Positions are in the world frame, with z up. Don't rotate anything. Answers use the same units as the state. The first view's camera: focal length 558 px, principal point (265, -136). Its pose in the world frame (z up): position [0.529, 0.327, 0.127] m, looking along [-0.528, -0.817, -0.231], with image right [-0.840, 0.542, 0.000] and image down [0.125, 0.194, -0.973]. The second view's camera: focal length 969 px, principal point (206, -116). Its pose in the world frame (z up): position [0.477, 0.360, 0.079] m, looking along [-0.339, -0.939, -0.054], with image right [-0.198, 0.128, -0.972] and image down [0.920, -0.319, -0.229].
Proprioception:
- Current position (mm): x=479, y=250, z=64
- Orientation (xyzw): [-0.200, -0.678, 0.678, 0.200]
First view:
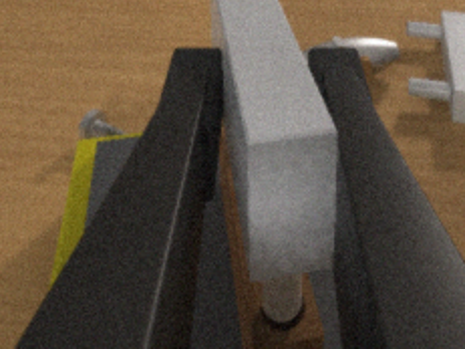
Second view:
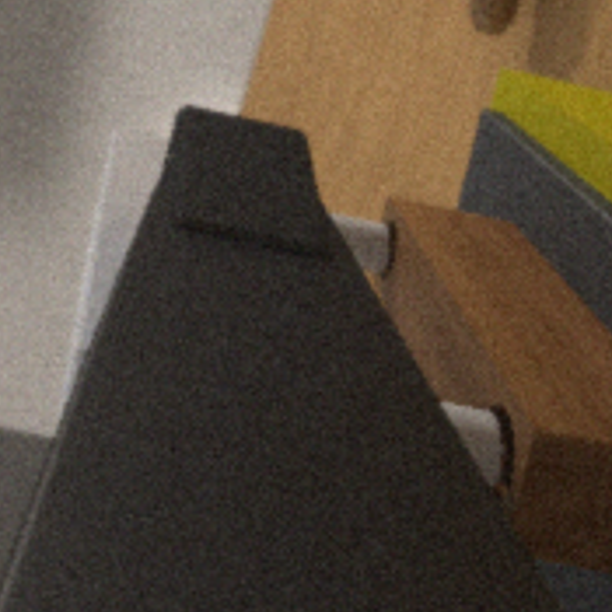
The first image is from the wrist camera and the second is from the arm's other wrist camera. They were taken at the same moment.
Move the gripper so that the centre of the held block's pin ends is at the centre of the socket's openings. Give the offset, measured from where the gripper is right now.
x=0, y=0, z=0
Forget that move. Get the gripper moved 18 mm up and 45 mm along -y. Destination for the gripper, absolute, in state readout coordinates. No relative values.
x=479, y=205, z=82
